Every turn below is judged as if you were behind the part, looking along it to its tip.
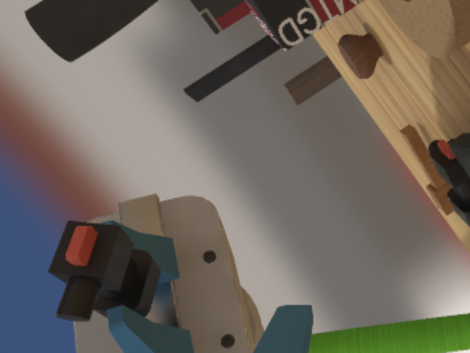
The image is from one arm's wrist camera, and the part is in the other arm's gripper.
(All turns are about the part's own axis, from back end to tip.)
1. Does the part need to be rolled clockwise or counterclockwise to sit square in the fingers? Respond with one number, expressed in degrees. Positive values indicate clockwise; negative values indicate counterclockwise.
23
